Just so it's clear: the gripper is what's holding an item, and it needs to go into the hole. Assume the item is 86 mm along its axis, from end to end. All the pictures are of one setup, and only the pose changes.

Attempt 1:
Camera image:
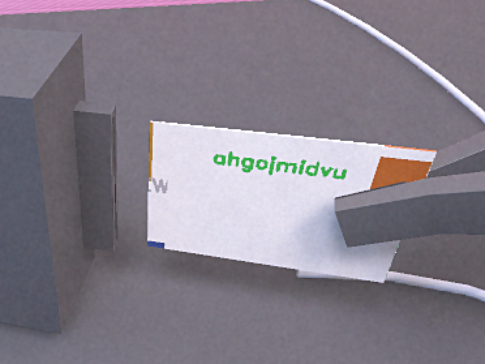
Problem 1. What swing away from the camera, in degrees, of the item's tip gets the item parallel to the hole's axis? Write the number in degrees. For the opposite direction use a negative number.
0
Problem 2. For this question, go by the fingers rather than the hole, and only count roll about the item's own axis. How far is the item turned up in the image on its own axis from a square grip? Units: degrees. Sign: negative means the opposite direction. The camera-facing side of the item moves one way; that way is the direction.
0
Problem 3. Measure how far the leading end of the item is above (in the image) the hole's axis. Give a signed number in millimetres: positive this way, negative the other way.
0.0
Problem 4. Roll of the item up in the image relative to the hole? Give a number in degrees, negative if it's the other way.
0
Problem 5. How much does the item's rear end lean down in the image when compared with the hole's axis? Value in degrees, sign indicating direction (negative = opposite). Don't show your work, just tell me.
0
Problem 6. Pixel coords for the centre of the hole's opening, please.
(115, 184)
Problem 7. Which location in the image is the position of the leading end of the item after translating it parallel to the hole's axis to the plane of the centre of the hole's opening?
(115, 184)
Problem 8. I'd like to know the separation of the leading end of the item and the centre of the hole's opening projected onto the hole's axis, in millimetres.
12.4

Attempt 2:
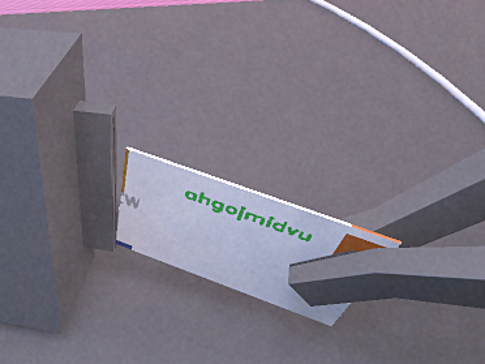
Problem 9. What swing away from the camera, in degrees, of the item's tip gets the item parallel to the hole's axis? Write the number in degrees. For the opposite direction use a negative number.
1
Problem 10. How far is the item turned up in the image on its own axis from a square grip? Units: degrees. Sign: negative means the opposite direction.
2
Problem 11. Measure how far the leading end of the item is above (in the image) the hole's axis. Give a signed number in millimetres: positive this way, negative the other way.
-5.5
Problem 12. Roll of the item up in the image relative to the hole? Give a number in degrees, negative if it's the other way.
-13
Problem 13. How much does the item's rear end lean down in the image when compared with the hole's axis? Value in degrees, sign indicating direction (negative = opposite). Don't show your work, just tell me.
12
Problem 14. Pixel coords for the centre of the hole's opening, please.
(115, 184)
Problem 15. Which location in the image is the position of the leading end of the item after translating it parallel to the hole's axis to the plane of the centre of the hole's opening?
(109, 198)
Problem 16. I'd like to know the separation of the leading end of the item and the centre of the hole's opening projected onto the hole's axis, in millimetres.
4.0

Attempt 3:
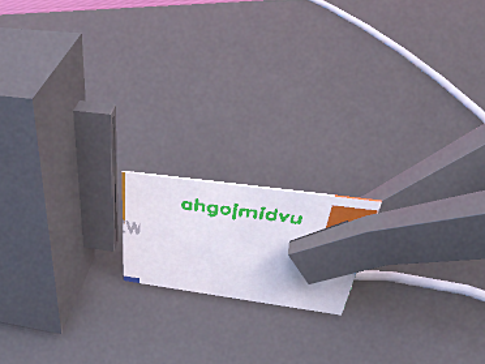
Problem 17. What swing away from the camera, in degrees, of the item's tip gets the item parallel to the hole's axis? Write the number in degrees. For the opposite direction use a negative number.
1
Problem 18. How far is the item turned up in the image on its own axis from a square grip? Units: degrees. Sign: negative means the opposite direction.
0
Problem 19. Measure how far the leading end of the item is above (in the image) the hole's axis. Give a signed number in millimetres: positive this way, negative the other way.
-16.5
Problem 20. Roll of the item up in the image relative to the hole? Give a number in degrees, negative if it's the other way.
0
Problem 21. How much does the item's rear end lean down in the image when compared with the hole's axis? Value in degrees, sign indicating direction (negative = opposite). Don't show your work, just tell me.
-1
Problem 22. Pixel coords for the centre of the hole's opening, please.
(115, 184)
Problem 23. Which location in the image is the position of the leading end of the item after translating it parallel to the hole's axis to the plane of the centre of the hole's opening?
(115, 228)
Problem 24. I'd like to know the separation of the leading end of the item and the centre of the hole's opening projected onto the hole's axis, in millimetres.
2.9

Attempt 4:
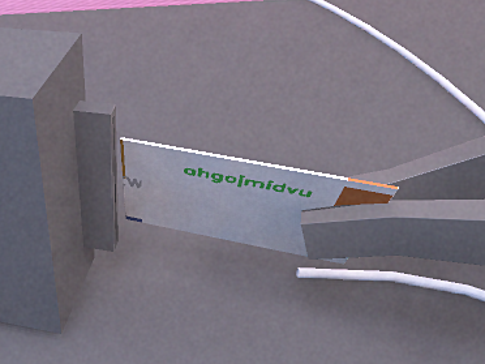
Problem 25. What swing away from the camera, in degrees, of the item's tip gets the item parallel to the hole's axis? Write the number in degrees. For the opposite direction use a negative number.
2
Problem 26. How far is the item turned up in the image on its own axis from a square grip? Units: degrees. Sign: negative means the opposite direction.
-22
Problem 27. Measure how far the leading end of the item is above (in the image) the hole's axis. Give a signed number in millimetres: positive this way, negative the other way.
0.9
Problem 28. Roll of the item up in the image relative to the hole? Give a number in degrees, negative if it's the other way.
-22
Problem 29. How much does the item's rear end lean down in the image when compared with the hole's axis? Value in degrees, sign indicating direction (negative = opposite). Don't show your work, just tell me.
3
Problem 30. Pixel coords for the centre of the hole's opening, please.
(115, 184)
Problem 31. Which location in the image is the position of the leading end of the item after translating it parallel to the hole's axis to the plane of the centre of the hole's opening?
(116, 181)
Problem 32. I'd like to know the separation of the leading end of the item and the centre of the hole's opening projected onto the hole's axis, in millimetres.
2.4

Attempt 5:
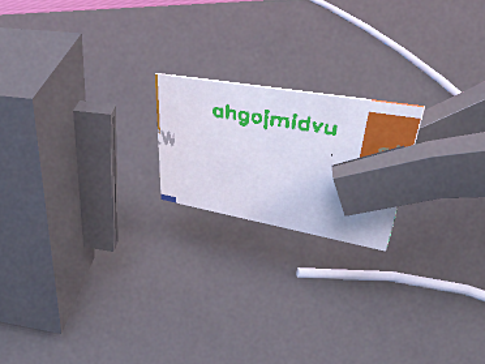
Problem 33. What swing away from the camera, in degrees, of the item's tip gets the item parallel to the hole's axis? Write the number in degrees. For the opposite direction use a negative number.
-14
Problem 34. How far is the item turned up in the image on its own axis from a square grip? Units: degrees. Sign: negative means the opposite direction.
1
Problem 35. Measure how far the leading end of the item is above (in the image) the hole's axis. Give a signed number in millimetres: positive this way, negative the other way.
17.7
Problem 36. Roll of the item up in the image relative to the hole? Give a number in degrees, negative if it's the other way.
0
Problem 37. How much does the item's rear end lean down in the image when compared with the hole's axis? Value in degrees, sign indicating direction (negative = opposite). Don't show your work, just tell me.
4
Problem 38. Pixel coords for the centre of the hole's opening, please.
(115, 184)
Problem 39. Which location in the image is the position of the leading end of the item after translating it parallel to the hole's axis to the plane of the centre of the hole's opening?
(130, 137)
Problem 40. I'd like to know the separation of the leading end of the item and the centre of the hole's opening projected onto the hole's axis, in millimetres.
10.9

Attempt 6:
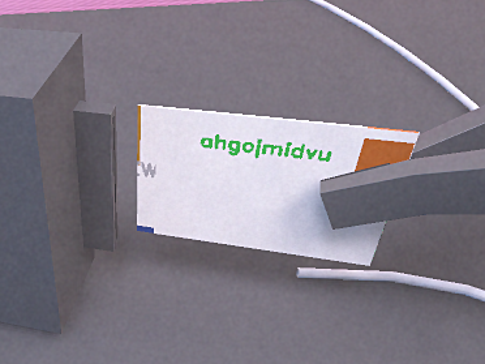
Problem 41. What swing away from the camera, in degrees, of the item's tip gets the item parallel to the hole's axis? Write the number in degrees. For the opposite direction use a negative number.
0
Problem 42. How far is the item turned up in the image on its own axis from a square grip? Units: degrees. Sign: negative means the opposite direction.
0
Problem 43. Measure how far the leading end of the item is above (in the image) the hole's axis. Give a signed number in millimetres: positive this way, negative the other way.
5.1
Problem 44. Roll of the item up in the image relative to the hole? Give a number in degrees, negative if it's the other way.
0
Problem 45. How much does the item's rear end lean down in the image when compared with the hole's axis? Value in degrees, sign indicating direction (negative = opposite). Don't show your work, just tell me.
0
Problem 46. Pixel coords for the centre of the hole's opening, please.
(115, 184)
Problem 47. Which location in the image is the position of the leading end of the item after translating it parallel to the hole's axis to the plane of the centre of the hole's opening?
(118, 170)
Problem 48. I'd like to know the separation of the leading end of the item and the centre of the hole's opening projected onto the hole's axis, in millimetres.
7.2

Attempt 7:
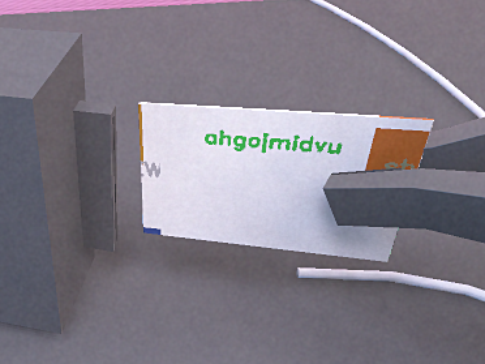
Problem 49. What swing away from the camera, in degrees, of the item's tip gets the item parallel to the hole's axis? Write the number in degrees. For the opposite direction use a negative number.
-2
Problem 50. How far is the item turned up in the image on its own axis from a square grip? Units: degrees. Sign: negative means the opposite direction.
10
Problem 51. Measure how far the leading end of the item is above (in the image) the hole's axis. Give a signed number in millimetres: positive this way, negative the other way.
5.1
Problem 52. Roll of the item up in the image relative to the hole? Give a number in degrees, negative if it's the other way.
0
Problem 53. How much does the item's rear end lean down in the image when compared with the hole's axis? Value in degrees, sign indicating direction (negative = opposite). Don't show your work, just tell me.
-2
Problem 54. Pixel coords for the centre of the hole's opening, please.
(115, 184)
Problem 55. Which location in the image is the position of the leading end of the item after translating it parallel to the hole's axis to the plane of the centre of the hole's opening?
(114, 169)
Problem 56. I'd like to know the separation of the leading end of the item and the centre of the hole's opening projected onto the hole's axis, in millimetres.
9.7

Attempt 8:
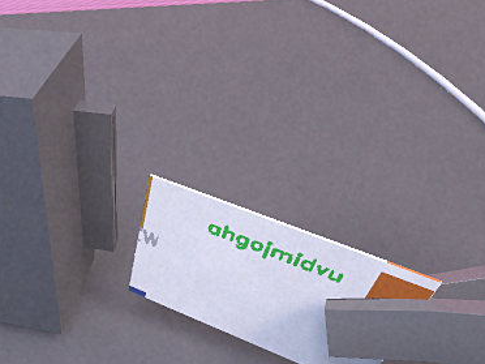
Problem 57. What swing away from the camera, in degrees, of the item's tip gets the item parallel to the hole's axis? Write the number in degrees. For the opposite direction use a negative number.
-3
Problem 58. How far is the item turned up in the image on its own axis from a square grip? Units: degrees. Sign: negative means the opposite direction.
-20
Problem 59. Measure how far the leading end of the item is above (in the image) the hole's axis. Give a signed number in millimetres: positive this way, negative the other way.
-17.4
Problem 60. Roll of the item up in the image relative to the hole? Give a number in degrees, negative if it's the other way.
-1
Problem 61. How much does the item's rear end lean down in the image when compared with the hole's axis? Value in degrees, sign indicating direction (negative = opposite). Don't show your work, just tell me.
13
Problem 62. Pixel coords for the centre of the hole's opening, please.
(115, 184)
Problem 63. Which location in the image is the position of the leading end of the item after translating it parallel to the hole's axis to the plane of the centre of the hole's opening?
(99, 231)
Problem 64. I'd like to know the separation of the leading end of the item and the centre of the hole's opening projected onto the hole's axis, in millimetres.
13.8
